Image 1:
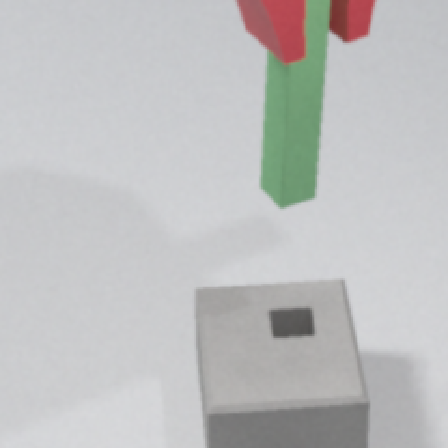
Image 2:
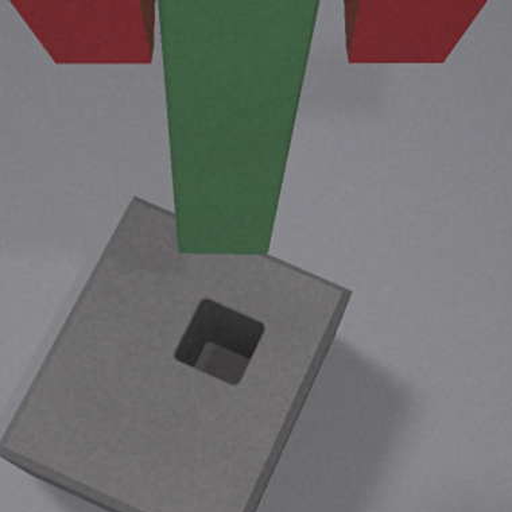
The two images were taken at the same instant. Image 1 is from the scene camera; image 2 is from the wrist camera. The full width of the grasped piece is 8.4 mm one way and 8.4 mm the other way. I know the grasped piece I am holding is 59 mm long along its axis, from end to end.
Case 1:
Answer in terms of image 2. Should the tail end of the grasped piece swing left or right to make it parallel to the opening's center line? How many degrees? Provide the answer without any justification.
left, 2°

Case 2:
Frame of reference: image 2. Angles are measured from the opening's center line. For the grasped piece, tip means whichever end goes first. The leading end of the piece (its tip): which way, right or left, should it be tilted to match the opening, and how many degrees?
Right, 2°

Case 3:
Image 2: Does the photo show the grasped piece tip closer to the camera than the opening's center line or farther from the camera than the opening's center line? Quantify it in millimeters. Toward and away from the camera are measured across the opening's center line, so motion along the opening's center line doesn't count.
farther, 3 mm

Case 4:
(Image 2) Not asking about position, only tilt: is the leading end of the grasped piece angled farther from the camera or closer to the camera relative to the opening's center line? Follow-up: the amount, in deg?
farther, 2°

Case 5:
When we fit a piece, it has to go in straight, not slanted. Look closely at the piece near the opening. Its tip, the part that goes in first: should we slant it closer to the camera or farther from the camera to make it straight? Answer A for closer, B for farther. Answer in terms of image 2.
A

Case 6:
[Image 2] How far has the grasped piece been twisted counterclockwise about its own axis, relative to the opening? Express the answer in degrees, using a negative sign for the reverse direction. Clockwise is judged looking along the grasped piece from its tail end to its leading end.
+25

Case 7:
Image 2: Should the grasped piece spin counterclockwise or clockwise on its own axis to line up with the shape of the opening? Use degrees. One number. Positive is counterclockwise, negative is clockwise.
-25

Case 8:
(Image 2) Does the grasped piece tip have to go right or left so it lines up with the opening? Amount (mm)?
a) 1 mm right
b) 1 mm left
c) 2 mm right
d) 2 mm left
b
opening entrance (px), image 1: [292, 321]
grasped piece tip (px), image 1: [288, 191]
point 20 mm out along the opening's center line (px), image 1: [293, 246]
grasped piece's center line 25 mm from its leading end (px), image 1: [294, 88]
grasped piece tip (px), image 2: [223, 211]
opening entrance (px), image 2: [220, 340]
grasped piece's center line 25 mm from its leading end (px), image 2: [232, 57]
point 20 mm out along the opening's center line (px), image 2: [218, 286]
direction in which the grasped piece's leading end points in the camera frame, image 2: [-0.07, 0.23, 0.97]
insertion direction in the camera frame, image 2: [-0.04, 0.26, 0.97]
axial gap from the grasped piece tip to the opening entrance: 32 mm
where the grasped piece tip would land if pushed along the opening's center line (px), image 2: [225, 317]
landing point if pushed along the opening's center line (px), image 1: [287, 312]
